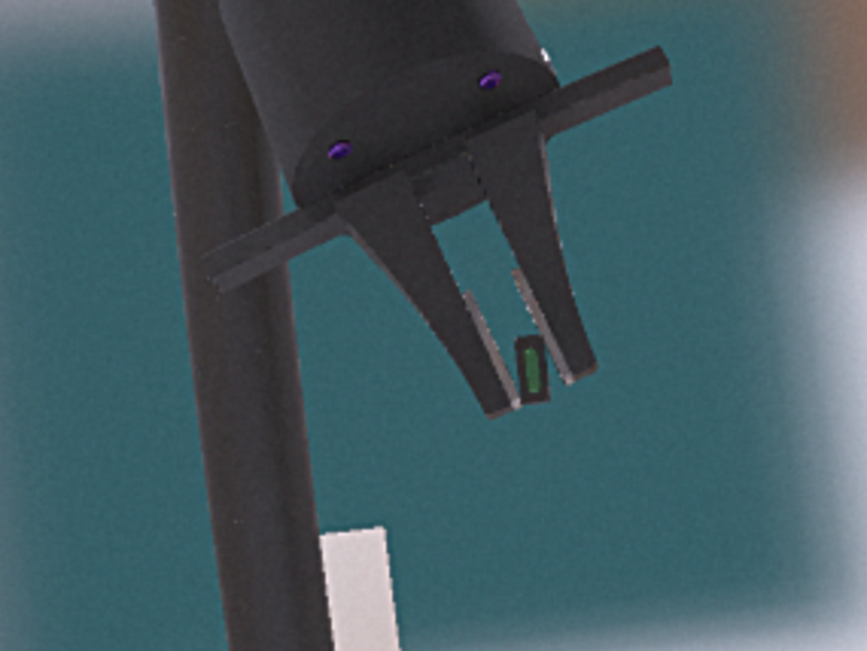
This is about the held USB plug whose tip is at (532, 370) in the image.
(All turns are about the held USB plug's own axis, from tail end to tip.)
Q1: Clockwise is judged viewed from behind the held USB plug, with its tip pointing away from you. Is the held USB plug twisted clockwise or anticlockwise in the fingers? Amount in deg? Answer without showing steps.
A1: anticlockwise, 18°

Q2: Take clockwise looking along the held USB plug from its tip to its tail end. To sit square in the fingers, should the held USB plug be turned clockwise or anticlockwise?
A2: anticlockwise
